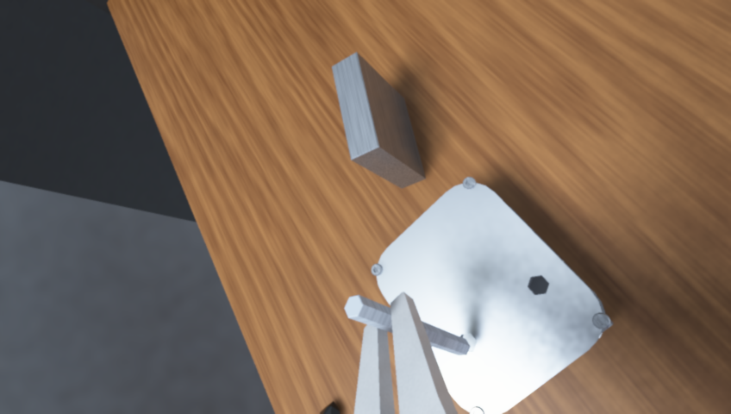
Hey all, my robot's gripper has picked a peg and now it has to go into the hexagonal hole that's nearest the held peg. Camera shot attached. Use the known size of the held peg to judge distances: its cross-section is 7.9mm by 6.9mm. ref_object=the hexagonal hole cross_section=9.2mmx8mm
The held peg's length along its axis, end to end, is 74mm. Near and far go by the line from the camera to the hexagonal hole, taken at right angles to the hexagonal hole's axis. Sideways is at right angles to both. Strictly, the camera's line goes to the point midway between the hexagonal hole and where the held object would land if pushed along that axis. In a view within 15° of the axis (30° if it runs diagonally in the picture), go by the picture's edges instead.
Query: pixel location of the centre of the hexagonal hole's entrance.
(467, 342)

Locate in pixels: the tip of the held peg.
(462, 347)

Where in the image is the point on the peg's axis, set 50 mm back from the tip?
(396, 322)

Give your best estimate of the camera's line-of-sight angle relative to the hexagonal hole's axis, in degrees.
17.7°

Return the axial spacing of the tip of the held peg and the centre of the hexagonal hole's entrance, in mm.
10.3 mm

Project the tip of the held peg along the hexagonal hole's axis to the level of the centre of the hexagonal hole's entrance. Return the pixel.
(469, 345)

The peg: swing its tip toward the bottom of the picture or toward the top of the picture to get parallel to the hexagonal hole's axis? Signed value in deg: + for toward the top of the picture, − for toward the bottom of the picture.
15.1

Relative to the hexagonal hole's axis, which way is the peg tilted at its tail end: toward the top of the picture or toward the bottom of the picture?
Up

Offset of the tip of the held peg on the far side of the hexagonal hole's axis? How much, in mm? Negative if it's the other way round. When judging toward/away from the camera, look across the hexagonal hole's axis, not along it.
-0.6

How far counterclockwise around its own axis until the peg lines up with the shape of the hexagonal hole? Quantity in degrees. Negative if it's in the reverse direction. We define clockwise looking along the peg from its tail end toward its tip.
0.1

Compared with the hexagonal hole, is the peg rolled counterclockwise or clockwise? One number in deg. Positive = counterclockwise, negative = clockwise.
-0.1

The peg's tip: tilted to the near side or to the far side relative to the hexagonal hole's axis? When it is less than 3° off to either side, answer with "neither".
Near side

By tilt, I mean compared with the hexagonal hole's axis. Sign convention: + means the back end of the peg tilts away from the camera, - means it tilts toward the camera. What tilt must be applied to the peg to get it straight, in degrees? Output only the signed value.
-6.6

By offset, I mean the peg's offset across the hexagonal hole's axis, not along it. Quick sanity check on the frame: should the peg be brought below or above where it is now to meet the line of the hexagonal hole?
Above

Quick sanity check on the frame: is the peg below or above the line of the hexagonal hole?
Below
